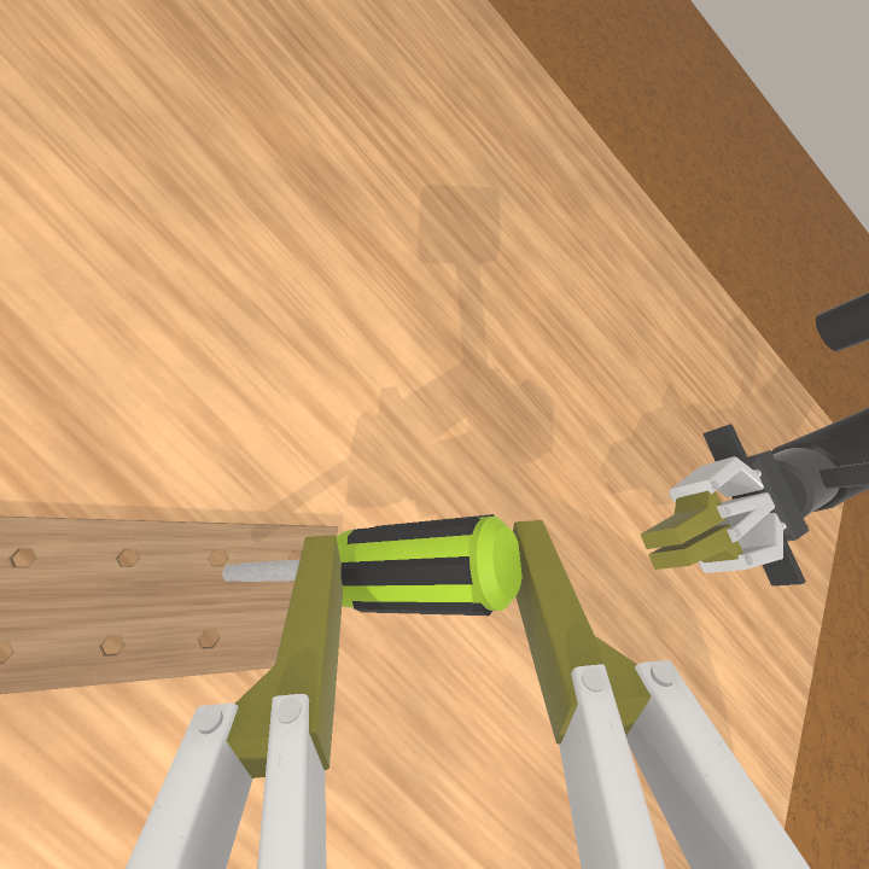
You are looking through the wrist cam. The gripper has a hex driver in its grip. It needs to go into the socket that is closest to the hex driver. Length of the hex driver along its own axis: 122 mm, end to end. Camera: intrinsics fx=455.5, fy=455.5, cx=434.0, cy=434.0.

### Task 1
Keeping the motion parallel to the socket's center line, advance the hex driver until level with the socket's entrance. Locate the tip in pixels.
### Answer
(226, 574)
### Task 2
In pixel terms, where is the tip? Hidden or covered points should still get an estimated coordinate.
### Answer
(229, 572)
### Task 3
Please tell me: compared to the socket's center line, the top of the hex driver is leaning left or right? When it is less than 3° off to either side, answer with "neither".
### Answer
right
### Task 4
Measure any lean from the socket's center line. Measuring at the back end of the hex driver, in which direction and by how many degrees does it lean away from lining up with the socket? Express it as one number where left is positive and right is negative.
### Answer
-31°
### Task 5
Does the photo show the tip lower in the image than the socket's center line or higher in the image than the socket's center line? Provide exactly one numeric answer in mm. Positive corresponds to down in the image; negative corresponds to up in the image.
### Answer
6.9
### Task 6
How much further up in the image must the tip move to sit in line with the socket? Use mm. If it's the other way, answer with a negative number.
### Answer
6.9
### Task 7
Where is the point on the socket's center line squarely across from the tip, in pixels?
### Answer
(220, 554)
